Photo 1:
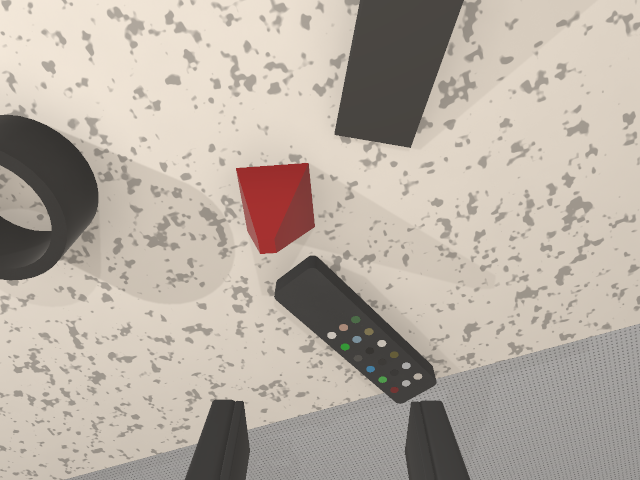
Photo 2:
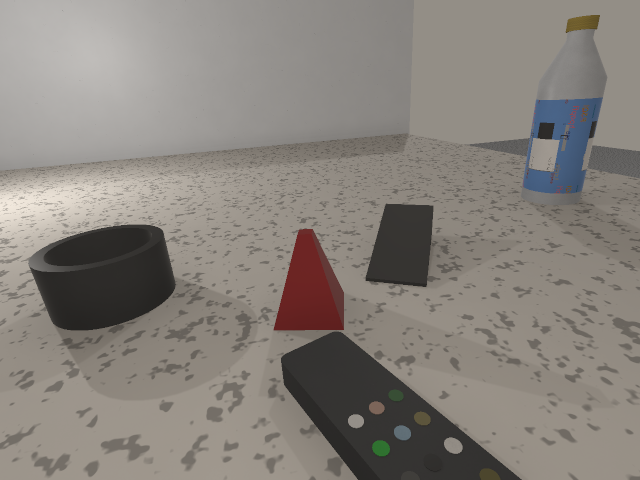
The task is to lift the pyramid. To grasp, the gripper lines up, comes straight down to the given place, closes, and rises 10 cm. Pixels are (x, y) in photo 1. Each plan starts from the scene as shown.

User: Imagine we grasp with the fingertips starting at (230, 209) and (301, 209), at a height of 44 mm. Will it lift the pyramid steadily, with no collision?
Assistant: Yes.

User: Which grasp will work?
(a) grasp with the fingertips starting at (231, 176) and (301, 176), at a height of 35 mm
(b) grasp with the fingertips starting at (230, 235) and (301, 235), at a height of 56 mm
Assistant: (b)

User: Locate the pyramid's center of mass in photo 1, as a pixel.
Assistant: (274, 211)

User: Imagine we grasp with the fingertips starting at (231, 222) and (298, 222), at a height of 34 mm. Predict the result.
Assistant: It's held firmly, and lifts cleanly.

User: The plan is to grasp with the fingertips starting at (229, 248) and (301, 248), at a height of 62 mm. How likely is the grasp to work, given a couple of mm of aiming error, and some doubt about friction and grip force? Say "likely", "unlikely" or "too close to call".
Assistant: too close to call

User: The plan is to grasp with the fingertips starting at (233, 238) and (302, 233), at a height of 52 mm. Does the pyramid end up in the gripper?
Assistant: Yes.

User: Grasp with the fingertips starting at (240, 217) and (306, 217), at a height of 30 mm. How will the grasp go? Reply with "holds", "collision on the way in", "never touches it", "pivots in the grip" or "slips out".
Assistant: holds

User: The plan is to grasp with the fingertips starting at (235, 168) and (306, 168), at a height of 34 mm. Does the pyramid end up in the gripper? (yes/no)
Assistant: no

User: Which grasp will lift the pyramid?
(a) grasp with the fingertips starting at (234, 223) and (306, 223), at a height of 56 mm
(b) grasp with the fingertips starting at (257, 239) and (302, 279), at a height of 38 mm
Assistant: (a)
